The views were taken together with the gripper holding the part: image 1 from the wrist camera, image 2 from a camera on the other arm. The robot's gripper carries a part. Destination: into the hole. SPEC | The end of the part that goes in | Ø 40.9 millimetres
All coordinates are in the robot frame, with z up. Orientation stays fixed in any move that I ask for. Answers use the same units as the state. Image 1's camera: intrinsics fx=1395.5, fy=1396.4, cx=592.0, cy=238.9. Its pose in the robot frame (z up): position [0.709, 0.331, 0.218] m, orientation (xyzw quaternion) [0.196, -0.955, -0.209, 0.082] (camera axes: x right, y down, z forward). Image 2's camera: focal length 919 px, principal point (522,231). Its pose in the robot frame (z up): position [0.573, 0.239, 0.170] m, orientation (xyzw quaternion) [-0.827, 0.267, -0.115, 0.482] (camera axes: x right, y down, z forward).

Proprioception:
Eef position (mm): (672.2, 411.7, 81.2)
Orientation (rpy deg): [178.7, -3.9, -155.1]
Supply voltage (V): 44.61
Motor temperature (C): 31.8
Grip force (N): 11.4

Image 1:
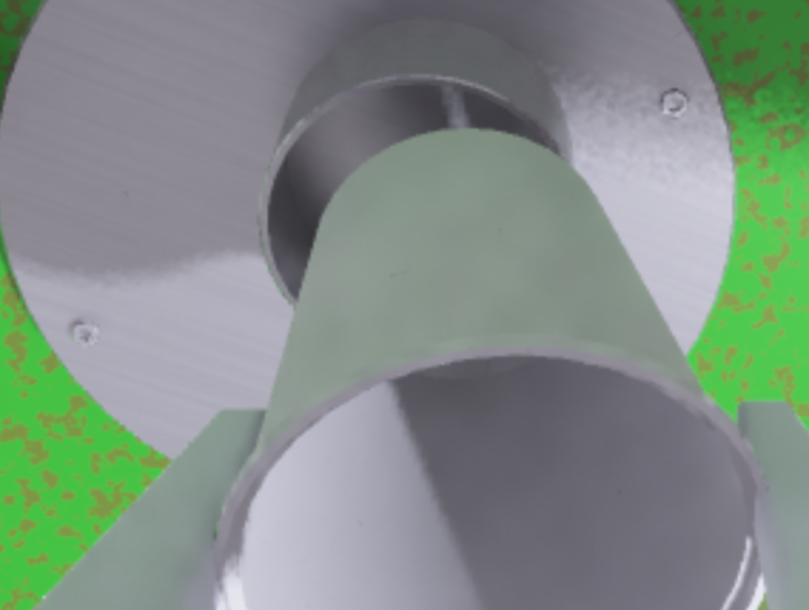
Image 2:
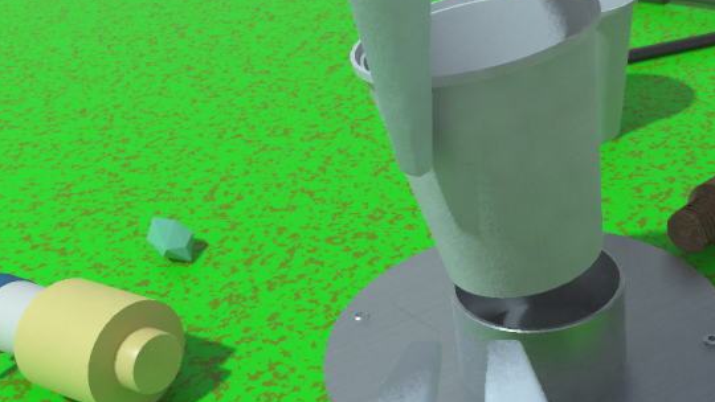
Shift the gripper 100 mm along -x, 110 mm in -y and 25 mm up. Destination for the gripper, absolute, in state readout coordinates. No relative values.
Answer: (572.2, 301.7, 106.2)
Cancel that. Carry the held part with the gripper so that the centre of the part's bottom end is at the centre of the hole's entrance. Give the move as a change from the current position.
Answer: (5.3, 3.3, -12.6)
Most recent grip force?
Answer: 11.4 N
